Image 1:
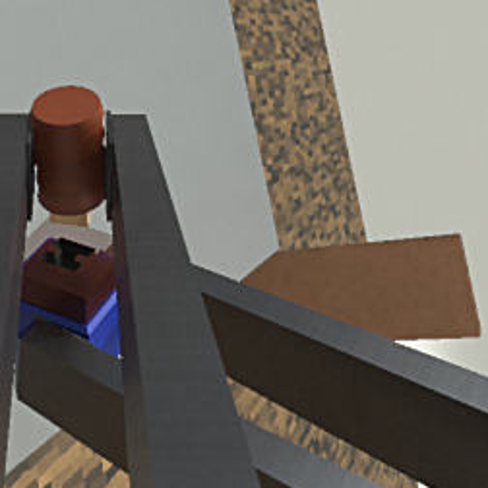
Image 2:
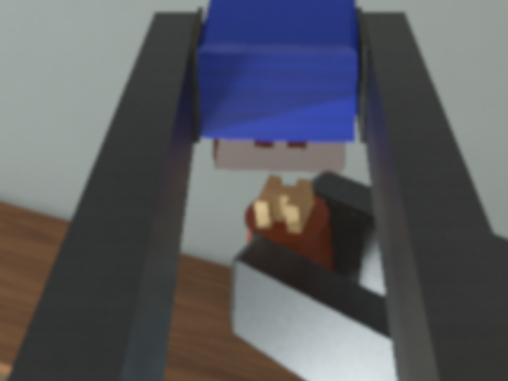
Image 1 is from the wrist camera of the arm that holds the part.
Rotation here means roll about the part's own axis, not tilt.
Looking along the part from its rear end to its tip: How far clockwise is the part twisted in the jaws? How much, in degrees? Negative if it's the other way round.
14.5
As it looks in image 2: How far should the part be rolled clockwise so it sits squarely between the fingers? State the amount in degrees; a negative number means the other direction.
14.5
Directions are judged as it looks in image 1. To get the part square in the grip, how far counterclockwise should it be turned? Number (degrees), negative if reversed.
14.5
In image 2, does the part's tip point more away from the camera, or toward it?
toward
